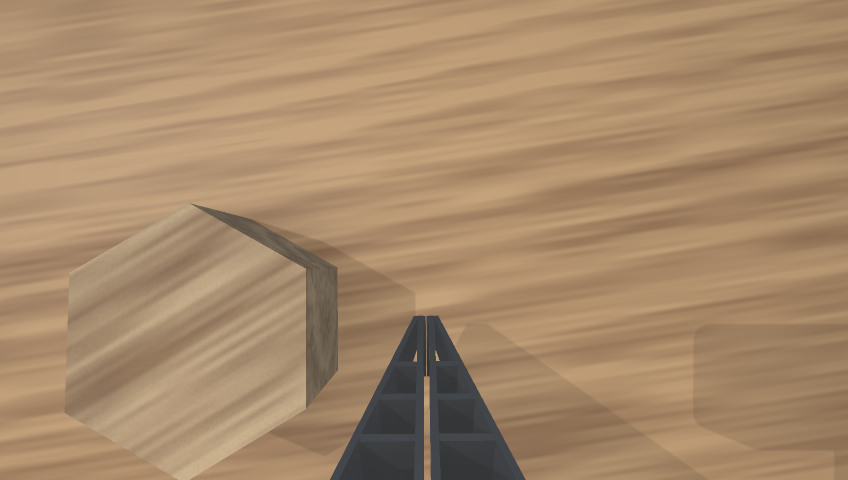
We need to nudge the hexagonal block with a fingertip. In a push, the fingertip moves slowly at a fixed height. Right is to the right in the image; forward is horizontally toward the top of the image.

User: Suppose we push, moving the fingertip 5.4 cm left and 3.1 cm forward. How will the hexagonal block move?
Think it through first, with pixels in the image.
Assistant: The push goes from (426, 329) to (266, 236).
In the image, it goes mostly left.
The center of mass is at (223, 328). Projected to the push's height, it's at (219, 329).
The push's line passes above the center of mass.
Pushing left, above the center of mass, turns it counterclockwise.
Answer: It slides, and turns counterclockwise by about 20° (seen from above).

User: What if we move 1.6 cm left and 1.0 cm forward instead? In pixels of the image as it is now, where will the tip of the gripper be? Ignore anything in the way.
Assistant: (377, 298)

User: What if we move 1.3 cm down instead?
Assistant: (426, 323)

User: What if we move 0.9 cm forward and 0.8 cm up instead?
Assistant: (426, 302)
